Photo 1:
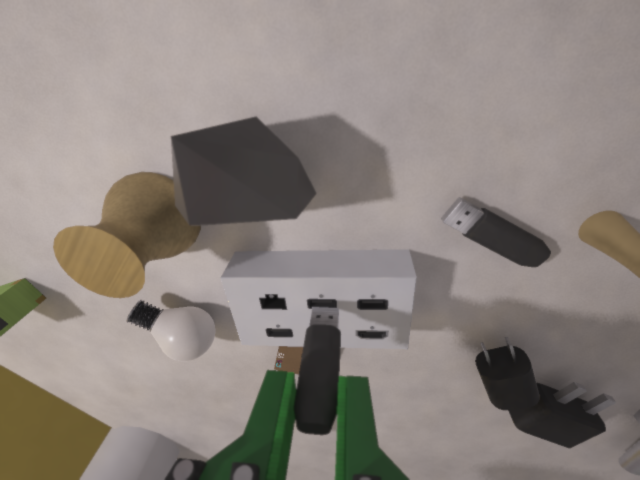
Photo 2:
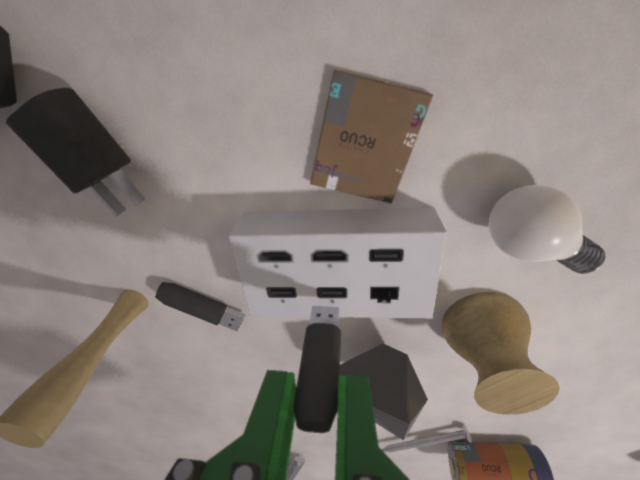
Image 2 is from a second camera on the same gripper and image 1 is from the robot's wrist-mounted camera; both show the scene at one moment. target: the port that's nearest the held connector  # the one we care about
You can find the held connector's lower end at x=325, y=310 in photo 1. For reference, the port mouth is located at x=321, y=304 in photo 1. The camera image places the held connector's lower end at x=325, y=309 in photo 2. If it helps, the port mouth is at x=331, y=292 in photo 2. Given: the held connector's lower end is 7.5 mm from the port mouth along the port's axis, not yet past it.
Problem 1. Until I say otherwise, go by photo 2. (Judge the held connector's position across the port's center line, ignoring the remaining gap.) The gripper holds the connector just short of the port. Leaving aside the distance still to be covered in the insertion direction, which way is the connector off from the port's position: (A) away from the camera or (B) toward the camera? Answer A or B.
A
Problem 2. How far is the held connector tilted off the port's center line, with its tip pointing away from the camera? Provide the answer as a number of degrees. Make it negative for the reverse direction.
0
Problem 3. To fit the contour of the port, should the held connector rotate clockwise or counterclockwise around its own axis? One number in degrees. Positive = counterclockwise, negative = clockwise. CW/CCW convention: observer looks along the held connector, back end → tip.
+3
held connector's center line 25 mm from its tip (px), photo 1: x=320, y=359
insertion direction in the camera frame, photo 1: [0.09, -0.54, 0.84]
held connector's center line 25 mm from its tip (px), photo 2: x=320, y=357
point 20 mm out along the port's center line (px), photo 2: x=329, y=326
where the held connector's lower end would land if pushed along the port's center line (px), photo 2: x=326, y=298
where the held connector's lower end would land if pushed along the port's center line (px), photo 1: x=326, y=299
